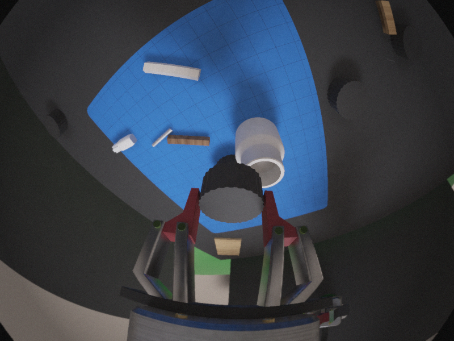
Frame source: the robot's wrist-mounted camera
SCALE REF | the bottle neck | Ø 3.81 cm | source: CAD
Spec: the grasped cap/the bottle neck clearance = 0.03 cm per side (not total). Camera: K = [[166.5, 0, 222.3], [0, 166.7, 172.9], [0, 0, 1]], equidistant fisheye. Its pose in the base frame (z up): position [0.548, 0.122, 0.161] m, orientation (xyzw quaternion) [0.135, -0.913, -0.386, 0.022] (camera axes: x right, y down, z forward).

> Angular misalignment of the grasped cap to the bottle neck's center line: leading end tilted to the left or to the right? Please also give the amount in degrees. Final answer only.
0.0°
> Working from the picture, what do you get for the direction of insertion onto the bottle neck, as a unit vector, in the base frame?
[0.00, 0.00, -1.00]
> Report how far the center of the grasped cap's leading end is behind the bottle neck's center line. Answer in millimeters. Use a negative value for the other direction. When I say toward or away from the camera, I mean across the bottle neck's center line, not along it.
-13.2
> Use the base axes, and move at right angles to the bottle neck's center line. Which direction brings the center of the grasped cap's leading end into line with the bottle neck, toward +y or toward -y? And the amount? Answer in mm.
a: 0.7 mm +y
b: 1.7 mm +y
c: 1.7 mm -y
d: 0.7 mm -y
b
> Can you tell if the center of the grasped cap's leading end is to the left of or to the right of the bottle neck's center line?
left
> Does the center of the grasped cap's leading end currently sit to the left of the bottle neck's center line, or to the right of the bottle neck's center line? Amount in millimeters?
25.2 mm left
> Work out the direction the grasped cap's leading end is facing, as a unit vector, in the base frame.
[0.00, 0.00, -1.00]
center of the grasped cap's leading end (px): (232, 184)
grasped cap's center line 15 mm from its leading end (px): (231, 200)
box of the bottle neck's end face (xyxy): [242, 158, 283, 188]
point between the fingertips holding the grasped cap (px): (231, 196)
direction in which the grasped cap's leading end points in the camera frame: [0.06, -0.71, 0.70]
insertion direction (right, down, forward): [0.06, -0.71, 0.70]
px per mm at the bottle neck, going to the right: 1.1
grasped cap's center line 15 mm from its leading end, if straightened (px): (231, 200)
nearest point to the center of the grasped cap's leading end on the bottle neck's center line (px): (265, 193)
